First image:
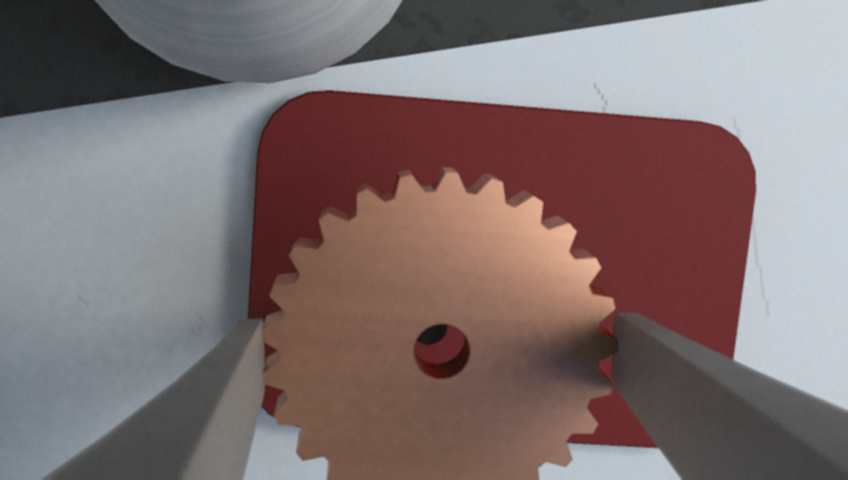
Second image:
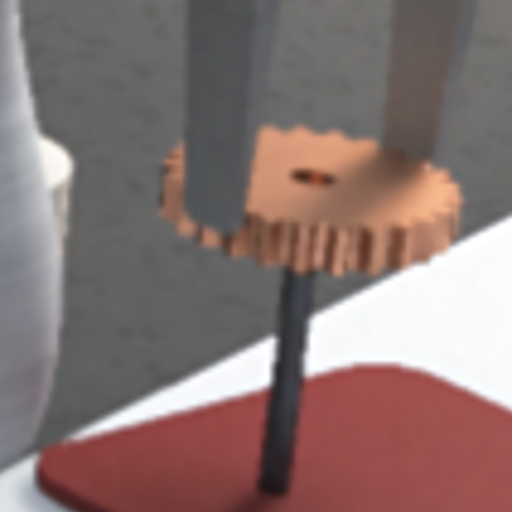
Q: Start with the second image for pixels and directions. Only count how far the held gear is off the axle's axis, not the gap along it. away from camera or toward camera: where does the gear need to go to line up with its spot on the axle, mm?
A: toward camera, 0.7 mm
